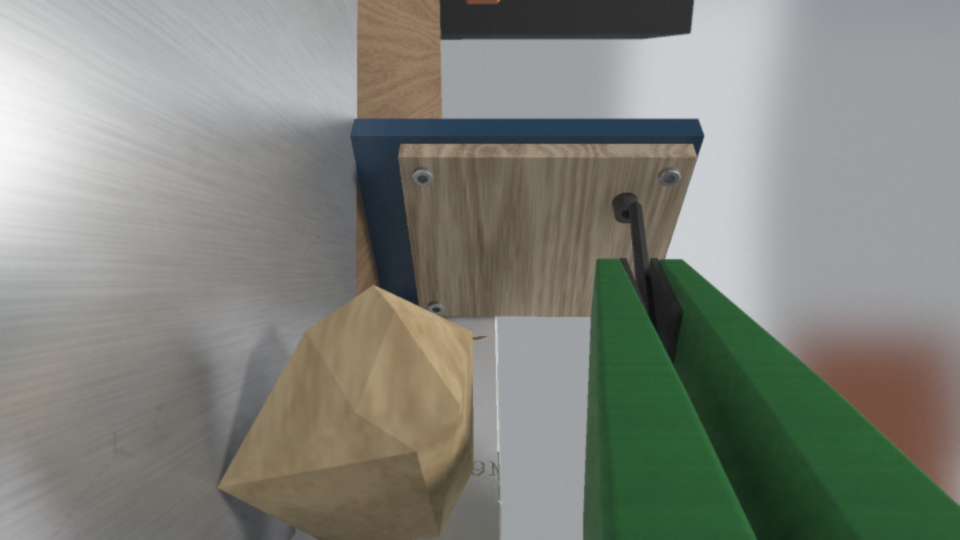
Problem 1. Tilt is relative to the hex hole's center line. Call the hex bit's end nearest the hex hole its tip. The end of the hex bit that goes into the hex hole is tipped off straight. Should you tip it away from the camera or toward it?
toward
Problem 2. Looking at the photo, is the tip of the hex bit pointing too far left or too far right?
It's pointing too far right.
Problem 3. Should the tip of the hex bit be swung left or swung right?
It should be swung left.
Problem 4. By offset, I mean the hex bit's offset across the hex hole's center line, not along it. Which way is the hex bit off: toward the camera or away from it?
Toward the camera, 9.1 mm.
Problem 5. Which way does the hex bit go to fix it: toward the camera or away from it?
Away from the camera, 9.1 mm.
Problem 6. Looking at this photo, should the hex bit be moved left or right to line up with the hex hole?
It should be moved left.
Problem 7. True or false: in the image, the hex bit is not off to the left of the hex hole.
True
